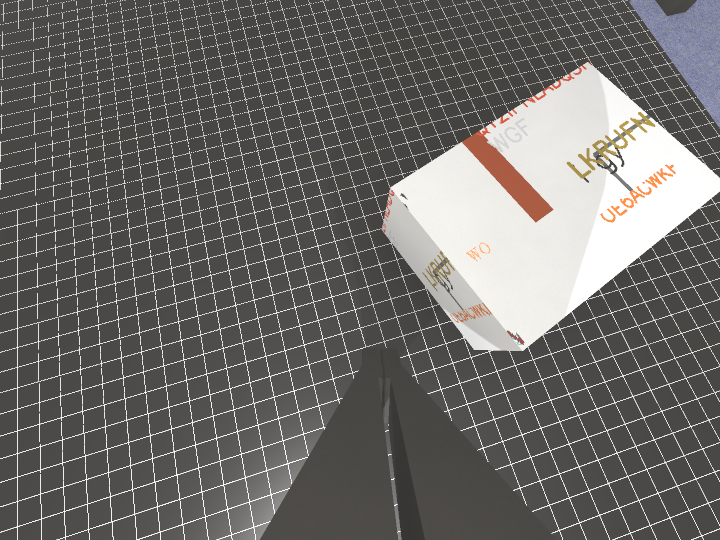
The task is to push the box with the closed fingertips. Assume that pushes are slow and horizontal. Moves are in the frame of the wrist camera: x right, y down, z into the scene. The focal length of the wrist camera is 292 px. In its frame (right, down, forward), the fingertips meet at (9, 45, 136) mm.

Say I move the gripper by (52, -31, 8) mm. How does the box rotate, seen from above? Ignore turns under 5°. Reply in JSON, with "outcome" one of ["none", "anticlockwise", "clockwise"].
{"outcome": "anticlockwise"}
